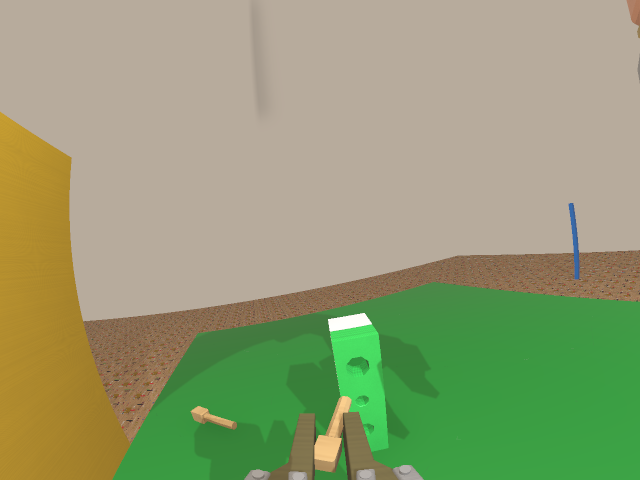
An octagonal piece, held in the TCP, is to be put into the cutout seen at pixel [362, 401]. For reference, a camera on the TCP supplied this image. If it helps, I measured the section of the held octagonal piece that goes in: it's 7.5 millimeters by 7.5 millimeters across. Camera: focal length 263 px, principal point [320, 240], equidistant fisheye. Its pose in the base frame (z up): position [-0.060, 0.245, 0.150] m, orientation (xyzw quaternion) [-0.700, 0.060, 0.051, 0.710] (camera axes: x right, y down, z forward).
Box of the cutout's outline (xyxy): [355, 395, 368, 406]

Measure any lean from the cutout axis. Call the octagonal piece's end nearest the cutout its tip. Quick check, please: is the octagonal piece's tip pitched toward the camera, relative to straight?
Yes

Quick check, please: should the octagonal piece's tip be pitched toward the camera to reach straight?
No
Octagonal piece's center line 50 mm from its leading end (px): [323, 464]
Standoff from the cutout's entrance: 3.7 mm
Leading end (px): [345, 400]

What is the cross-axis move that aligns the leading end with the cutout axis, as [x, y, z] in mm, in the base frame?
[10.2, 0.0, -5.4]
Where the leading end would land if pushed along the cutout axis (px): [344, 397]
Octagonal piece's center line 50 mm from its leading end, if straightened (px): [356, 457]
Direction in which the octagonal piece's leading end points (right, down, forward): [0.28, -0.11, 0.95]

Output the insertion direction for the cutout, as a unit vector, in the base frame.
[0.00, 1.00, 0.00]

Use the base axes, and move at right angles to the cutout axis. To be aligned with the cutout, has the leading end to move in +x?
Yes

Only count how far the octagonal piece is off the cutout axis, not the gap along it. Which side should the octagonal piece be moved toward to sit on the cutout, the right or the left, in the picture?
right

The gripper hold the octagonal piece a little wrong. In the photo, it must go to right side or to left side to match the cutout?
Right side

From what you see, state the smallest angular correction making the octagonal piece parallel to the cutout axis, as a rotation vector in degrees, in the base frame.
[-5, 0, 18]

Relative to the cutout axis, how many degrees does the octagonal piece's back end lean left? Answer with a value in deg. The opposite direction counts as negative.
18.0

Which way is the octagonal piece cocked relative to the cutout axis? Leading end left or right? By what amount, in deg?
Right, 18.0°

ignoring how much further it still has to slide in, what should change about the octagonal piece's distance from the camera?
make it farther

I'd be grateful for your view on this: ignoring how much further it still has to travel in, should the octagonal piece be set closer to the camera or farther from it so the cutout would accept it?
farther
